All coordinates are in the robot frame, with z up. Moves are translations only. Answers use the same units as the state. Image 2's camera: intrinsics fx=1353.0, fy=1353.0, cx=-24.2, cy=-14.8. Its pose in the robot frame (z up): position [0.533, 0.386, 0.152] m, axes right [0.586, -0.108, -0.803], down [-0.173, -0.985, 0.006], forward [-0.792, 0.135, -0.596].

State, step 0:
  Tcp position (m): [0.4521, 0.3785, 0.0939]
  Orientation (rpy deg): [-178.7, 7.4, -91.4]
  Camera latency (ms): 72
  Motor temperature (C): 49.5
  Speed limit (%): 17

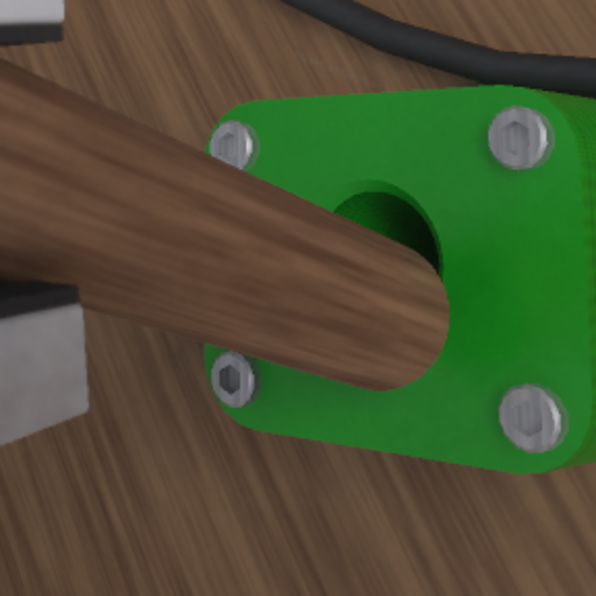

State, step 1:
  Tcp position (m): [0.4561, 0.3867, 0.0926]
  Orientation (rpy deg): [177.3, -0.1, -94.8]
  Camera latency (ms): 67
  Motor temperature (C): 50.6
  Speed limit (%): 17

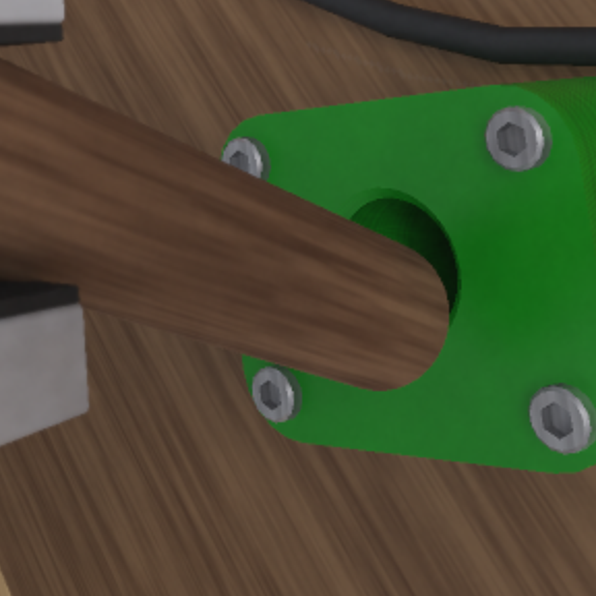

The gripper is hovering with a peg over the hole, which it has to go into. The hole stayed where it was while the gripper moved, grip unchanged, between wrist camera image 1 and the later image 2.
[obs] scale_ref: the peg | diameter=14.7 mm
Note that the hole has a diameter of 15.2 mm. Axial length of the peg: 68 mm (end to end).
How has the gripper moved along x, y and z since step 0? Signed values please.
[0.0040, 0.0082, -0.0013]

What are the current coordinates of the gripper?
[0.4561, 0.3867, 0.0926]
